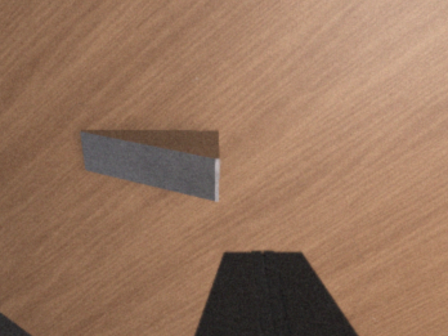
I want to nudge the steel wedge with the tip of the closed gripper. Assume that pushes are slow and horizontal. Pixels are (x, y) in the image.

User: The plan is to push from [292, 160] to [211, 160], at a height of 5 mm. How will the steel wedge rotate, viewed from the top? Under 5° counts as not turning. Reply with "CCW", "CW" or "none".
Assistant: none
